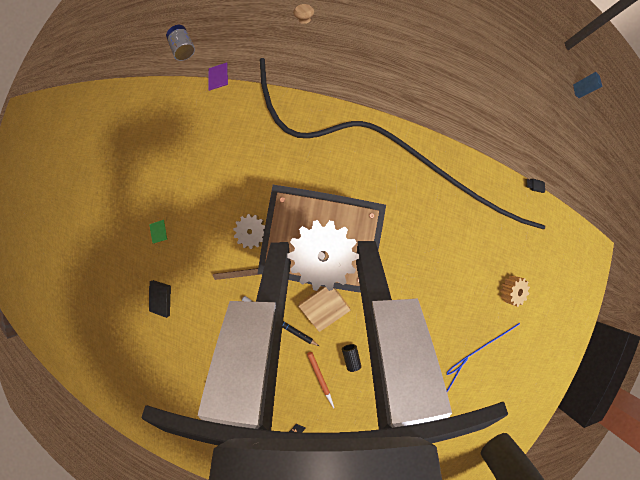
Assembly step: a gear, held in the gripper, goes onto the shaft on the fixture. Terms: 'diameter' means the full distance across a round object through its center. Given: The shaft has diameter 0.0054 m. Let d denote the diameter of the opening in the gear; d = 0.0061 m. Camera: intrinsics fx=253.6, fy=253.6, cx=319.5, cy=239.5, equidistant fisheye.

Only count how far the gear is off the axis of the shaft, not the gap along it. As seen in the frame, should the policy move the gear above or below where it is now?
Below
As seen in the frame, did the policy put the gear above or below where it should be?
Above
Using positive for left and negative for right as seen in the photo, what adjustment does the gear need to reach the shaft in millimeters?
+1.5 mm
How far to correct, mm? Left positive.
1.5 mm
